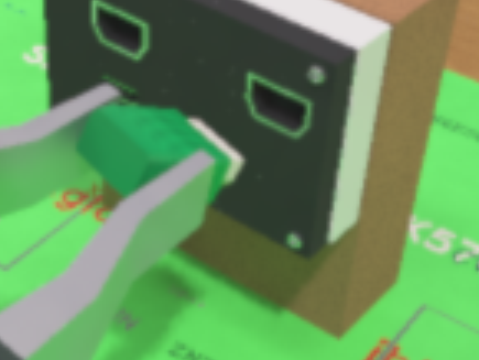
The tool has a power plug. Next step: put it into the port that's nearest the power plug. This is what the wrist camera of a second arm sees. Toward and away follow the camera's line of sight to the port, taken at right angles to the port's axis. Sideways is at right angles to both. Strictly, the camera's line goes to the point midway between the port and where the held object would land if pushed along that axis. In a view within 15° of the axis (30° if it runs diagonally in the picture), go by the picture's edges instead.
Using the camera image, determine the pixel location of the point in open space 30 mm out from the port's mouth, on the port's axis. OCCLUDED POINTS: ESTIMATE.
(214, 153)
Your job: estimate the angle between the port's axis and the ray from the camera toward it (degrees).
46°
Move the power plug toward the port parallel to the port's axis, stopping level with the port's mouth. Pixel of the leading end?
(276, 109)
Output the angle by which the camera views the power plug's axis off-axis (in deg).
39°
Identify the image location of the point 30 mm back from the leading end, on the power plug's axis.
(137, 154)
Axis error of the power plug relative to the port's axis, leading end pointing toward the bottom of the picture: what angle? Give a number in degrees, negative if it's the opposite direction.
23
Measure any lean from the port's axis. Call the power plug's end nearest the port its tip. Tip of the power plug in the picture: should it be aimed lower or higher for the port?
higher
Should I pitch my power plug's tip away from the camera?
No.
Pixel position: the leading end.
(211, 157)
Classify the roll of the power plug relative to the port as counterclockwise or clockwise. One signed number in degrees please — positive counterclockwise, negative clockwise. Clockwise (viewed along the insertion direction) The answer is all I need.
-8
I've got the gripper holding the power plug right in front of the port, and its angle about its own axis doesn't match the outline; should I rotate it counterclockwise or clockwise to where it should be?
Rotate it 8° counterclockwise.
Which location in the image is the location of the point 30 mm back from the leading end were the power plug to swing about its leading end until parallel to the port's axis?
(141, 208)
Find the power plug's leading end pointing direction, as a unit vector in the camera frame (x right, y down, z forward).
[0.61, -0.05, 0.79]
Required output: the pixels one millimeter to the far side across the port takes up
2.4
